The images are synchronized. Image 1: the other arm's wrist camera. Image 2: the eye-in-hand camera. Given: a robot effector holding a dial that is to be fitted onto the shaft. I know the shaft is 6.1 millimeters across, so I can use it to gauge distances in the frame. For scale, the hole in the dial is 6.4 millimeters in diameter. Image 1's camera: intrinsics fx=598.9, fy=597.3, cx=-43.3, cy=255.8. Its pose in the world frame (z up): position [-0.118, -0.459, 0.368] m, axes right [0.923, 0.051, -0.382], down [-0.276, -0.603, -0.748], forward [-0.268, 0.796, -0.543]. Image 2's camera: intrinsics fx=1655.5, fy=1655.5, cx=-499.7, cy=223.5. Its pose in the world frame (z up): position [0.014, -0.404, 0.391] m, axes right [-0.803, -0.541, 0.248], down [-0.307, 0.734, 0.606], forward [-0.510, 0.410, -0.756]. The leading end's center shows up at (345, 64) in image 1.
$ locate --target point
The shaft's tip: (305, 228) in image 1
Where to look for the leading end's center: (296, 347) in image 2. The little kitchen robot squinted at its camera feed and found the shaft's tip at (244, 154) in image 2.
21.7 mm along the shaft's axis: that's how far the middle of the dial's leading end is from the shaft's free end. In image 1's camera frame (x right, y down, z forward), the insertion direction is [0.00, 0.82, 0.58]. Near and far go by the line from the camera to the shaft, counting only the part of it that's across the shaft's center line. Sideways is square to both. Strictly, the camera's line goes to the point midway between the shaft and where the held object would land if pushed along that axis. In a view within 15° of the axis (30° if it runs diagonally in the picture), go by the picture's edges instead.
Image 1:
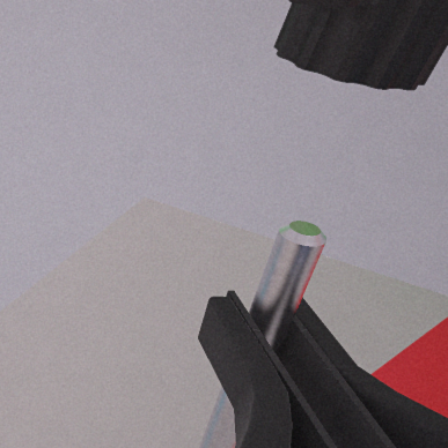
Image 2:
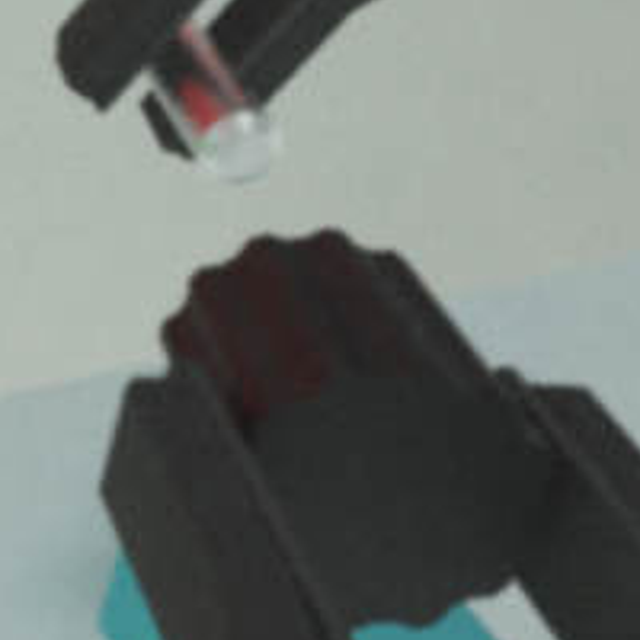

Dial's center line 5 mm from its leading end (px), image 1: (365, 23)
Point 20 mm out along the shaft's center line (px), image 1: (360, 89)
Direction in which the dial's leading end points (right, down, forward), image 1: [-0.10, 0.80, 0.59]
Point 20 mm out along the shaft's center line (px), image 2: (335, 286)
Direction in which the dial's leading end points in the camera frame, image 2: [0.17, -0.40, 0.90]
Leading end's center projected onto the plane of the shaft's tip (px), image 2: (204, 198)
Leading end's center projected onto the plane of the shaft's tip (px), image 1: (290, 212)
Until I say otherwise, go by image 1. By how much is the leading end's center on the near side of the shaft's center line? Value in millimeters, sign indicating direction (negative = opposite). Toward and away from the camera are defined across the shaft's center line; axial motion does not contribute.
-3.7
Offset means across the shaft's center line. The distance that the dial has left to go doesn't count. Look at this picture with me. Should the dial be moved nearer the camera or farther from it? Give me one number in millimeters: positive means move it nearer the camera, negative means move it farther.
+3.7 mm
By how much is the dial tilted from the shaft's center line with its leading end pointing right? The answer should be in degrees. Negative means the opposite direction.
-6
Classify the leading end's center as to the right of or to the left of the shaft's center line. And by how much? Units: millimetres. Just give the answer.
2.5 mm left
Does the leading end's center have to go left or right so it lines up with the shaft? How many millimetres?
2.5 mm right
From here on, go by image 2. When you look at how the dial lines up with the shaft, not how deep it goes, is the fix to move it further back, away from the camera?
No
